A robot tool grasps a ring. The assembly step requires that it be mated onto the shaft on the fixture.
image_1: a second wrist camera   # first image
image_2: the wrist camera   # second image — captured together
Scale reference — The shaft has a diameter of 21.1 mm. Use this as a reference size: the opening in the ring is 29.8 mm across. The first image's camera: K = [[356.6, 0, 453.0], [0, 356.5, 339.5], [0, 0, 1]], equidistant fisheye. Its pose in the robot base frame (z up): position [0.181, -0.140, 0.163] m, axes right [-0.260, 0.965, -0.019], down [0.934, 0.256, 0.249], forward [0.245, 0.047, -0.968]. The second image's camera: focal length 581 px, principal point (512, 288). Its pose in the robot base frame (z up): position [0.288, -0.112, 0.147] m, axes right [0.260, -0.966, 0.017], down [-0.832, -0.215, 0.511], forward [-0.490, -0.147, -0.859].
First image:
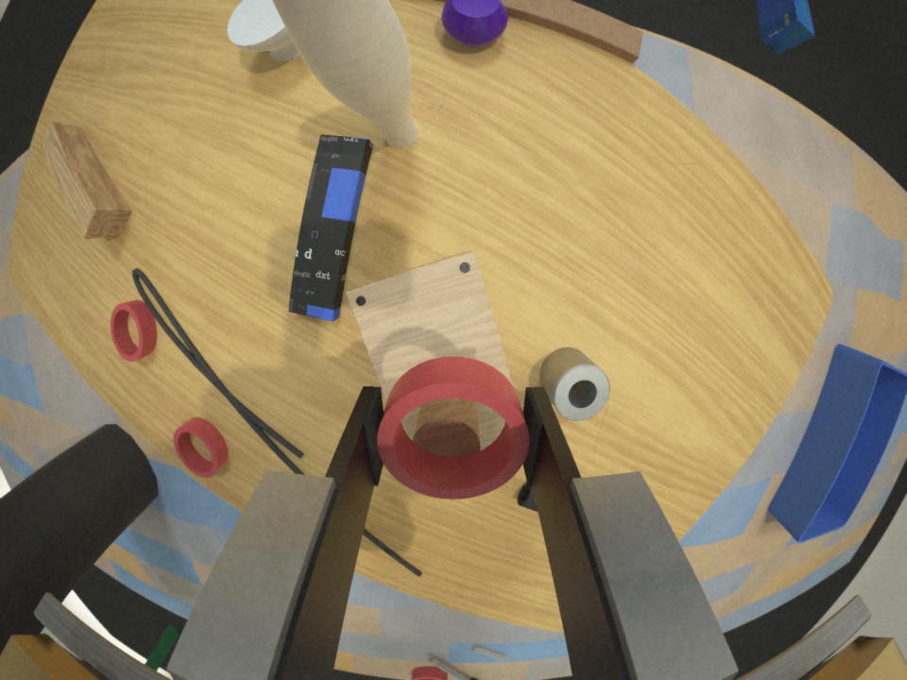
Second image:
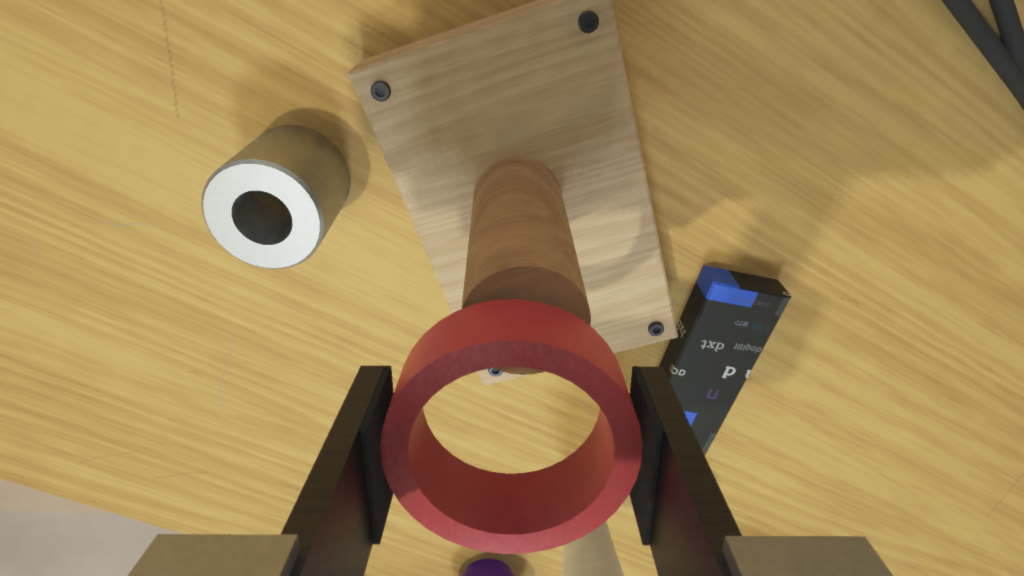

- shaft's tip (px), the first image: (445, 448)
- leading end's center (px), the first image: (453, 416)
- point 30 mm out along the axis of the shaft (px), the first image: (441, 514)
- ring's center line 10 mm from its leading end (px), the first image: (453, 439)
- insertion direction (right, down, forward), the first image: [0.02, -0.25, 0.97]
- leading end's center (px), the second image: (511, 402)
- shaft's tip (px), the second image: (525, 323)
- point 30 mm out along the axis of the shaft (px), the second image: (535, 468)
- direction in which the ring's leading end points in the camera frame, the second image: [0.00, -0.38, 0.92]
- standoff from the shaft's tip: 4 mm
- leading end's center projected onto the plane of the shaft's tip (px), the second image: (511, 386)
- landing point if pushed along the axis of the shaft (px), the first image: (453, 410)
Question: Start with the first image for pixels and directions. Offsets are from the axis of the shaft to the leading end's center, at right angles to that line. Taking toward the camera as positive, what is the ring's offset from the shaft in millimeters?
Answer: 13 mm
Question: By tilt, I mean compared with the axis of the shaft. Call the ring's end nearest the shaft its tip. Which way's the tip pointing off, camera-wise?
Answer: Toward the camera.
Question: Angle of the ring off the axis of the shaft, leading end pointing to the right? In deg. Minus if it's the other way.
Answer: -1
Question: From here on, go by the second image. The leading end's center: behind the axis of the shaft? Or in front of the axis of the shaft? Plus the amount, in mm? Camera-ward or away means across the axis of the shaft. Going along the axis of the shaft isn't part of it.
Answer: behind, 13 mm
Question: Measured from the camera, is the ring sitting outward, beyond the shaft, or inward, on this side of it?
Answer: Outward
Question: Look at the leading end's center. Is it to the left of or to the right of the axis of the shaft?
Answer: left
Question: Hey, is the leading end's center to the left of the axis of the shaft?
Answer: yes
